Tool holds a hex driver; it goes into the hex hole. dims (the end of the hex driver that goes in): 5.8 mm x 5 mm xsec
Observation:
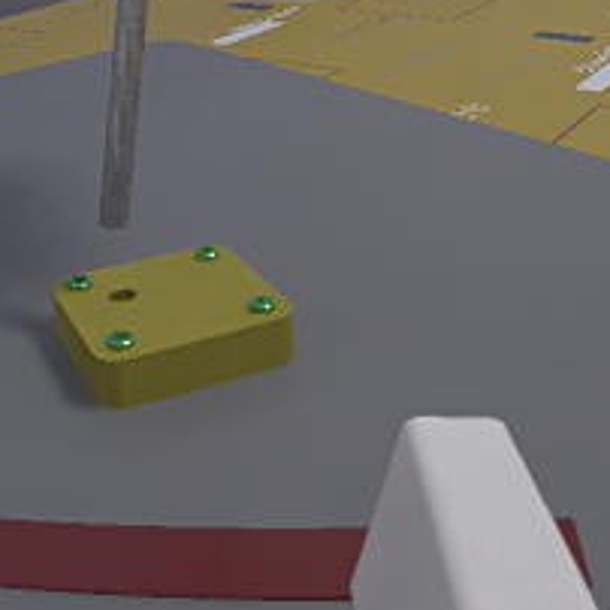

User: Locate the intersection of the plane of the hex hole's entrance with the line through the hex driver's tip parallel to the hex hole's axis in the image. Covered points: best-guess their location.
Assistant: (120, 289)

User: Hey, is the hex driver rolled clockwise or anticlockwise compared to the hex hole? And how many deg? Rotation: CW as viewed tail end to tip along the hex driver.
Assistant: Hard to tell from this view: probably between 42° clockwise and 5° anticlockwise. I'd look again from closer, or from another side.

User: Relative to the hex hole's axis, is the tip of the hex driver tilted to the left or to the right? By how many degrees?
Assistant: left, 11°

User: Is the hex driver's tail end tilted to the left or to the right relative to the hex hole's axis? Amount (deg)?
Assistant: right, 11°

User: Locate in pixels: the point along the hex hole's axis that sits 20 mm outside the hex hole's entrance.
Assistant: (111, 200)

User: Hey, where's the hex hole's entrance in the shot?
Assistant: (121, 294)

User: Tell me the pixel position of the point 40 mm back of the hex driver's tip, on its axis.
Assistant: (131, 20)

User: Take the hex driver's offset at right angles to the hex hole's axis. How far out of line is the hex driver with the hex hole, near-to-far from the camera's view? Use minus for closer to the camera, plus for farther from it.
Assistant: +2.5 mm

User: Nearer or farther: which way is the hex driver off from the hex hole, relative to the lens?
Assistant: Farther

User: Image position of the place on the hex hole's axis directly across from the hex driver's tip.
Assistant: (114, 230)

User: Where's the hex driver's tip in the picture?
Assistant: (113, 226)

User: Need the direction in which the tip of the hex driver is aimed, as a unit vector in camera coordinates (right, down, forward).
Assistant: [-0.08, 0.97, 0.23]

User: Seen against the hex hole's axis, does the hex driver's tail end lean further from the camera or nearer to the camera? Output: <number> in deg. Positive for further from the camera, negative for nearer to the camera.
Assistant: 3

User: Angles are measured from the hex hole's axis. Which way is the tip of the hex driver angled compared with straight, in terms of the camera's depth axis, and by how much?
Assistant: Toward the camera, 3°

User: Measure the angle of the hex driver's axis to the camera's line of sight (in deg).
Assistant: 71°

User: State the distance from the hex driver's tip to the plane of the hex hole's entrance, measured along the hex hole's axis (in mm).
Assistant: 13.7 mm
